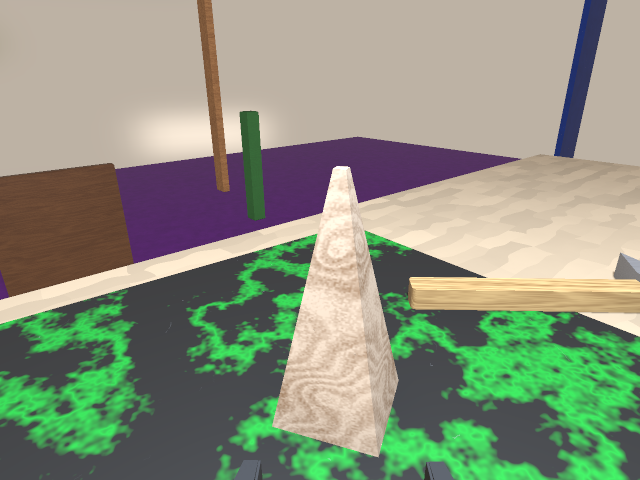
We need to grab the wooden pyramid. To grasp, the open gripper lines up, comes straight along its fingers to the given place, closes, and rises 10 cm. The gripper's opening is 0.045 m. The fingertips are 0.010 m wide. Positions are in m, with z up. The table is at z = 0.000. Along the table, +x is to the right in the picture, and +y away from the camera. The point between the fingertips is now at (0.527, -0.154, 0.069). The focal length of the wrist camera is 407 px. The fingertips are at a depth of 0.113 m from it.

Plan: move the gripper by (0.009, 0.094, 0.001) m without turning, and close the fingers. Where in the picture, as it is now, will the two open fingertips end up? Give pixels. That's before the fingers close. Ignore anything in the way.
(306, 298) and (398, 298)

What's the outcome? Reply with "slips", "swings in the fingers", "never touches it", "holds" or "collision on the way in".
collision on the way in

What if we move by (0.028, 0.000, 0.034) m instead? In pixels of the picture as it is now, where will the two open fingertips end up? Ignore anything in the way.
(365, 373) and (549, 373)

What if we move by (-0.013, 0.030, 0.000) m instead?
(234, 395) and (364, 396)

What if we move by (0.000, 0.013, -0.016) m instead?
(270, 471) and (410, 472)

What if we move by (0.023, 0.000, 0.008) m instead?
(344, 452) and (511, 453)
